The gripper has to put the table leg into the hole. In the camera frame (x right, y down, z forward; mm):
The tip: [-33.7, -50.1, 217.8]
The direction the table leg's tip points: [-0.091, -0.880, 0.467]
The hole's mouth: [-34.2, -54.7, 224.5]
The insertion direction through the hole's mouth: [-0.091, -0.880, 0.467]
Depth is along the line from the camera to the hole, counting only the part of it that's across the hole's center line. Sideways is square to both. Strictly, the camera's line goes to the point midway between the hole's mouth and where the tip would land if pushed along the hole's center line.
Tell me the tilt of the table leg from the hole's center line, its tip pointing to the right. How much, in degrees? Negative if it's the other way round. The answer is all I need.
0

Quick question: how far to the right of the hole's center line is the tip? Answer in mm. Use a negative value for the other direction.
-0.6

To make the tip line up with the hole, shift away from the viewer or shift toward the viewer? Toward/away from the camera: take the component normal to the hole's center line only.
Away
